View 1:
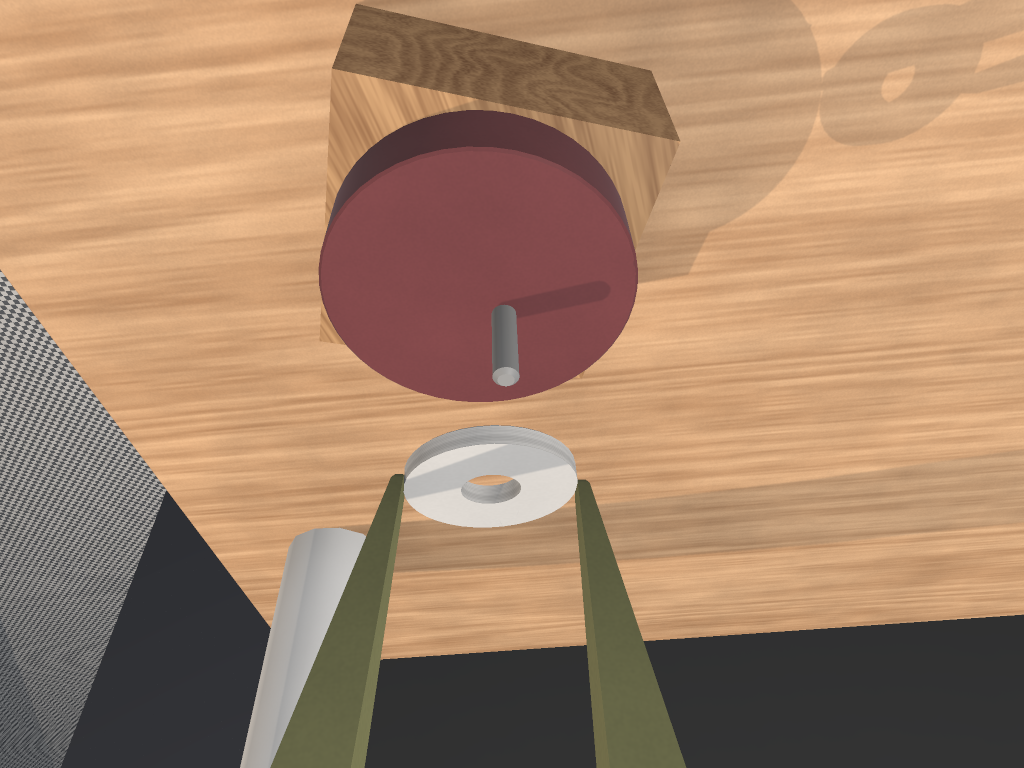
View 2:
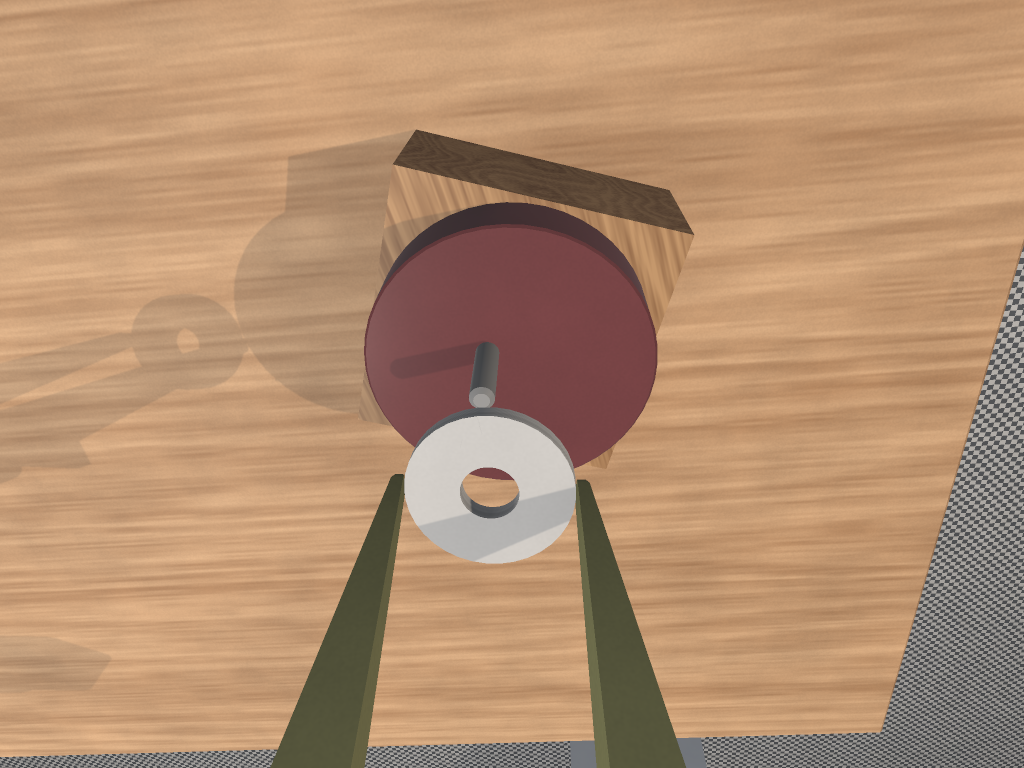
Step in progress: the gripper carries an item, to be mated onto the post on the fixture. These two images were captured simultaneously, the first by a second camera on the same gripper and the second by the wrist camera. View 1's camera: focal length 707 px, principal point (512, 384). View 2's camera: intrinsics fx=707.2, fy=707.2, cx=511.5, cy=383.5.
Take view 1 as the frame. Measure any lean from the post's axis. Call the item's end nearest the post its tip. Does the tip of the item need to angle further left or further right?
Further right
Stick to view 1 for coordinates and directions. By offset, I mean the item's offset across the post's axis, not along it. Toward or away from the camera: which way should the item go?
Away from the camera
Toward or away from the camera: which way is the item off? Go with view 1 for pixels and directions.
Toward the camera
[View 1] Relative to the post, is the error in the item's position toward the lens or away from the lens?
Toward the lens
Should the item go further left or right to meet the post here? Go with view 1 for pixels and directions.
right
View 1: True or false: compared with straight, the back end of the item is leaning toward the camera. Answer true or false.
false
